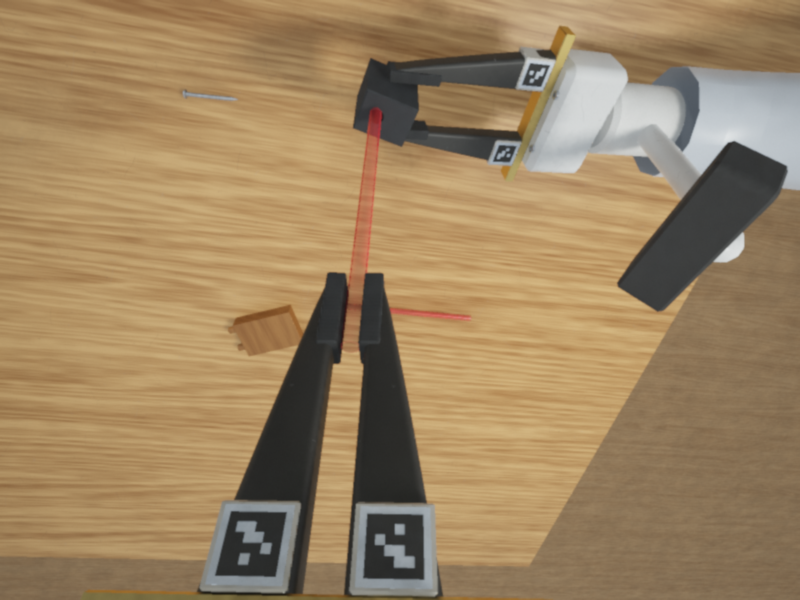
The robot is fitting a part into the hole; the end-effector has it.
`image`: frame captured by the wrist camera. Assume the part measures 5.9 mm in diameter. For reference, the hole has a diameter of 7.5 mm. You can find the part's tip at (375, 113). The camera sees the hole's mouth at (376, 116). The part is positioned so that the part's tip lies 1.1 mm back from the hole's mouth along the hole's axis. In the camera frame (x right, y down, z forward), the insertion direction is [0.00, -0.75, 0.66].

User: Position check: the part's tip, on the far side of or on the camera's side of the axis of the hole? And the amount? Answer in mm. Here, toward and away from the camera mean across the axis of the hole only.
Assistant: Camera's side, 2 mm
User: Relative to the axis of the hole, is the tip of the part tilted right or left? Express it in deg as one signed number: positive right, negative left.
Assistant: +1
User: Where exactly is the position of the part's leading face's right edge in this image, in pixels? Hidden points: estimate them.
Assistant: (381, 113)
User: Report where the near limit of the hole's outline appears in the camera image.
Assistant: (376, 109)
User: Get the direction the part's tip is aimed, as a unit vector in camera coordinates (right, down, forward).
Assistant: [0.02, -0.75, 0.66]
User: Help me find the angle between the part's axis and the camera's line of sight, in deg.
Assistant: 27°
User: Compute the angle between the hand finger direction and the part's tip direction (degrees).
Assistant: 0°
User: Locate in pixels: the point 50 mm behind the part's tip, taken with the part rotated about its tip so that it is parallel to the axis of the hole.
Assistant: (371, 168)
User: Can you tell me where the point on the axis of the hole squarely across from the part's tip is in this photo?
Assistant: (376, 117)
